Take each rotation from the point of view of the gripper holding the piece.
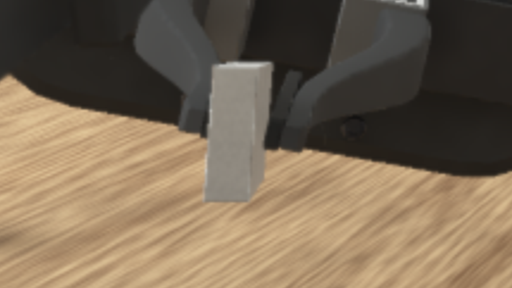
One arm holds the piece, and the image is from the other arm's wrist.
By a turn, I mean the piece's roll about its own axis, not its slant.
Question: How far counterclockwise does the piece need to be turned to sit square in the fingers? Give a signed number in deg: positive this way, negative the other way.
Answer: +10
